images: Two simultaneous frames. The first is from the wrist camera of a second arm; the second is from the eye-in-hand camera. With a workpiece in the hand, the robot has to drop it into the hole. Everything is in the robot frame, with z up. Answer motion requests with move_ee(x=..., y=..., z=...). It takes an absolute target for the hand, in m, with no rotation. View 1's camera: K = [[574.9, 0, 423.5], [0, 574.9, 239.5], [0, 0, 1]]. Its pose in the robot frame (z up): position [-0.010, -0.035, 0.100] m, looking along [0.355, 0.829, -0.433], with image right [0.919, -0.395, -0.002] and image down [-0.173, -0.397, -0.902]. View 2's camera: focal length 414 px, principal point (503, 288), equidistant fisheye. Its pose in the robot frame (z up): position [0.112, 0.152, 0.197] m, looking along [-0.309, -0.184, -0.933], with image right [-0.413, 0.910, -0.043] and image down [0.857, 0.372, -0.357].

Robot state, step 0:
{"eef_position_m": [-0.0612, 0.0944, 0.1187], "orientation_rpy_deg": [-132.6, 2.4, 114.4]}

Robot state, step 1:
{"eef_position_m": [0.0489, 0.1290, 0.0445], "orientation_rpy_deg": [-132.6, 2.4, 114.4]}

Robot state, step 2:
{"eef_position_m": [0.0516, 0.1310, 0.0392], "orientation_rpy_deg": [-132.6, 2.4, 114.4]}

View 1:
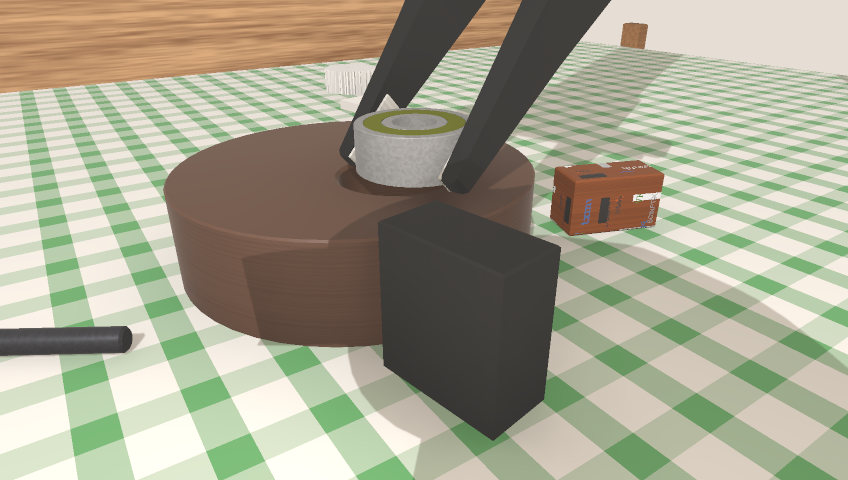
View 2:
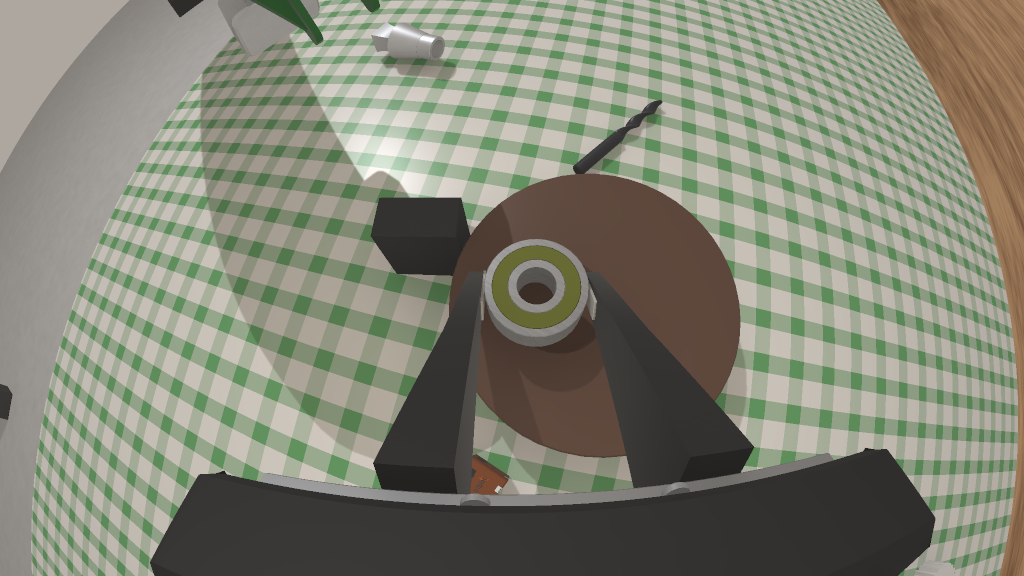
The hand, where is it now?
[0.0516, 0.1310, 0.0392]
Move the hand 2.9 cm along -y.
move_ee(x=0.0516, y=0.1020, z=0.0392)
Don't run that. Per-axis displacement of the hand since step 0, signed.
[0.1128, 0.0366, -0.0795]
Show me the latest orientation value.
[-132.6, 2.4, 114.4]
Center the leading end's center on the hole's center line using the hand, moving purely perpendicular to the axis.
move_ee(x=0.0480, y=0.1402, z=0.0392)
